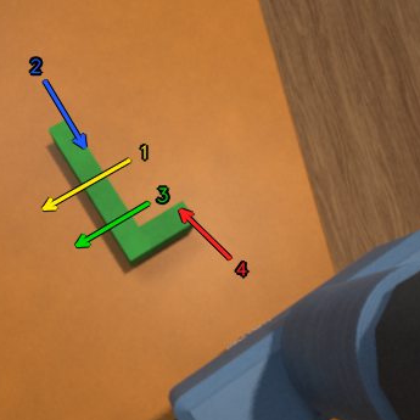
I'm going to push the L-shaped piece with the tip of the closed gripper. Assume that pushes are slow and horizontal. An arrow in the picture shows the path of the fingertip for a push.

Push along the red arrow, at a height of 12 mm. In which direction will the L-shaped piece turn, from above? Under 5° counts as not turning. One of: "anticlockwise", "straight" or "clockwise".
anticlockwise
